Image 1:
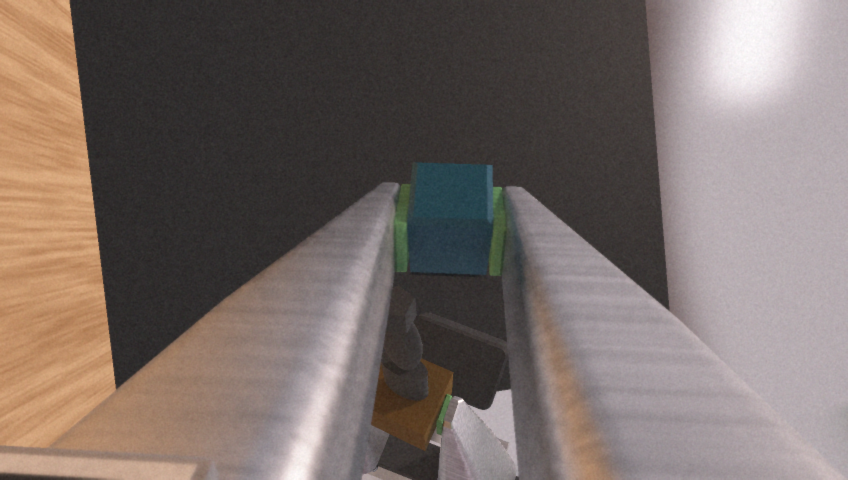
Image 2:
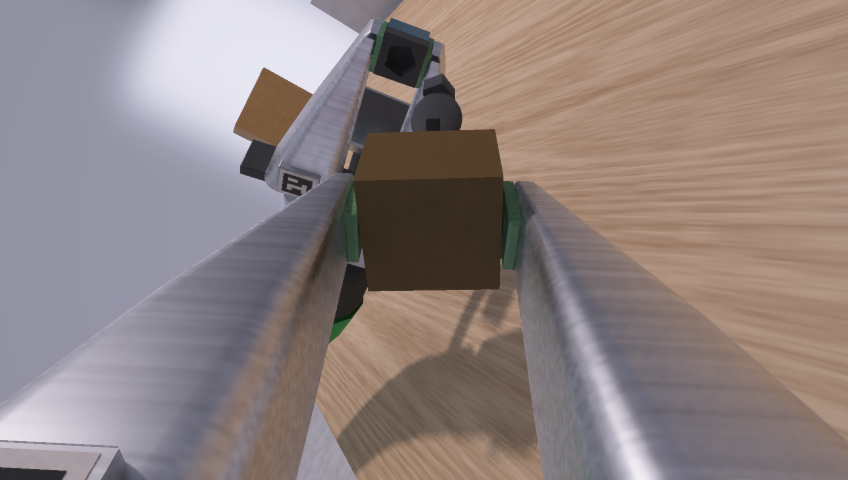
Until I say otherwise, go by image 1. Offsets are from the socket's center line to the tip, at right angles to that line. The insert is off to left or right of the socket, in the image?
Left

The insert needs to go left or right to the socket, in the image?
Right

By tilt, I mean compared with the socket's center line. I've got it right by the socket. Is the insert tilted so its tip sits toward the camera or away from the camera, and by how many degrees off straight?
Tip away from the camera, 2°

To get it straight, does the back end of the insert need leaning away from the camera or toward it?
Away from the camera

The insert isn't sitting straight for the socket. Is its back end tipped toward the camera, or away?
Toward

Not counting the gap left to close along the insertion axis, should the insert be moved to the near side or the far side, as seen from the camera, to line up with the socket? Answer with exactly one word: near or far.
near
